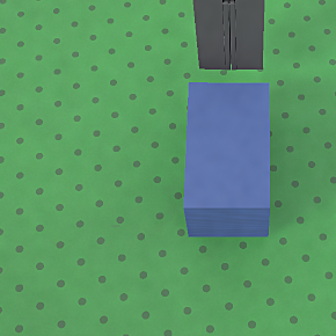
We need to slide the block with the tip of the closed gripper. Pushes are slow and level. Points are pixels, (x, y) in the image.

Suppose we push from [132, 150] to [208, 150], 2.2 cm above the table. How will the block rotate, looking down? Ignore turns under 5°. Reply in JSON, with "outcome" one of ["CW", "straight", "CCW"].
{"outcome": "straight"}
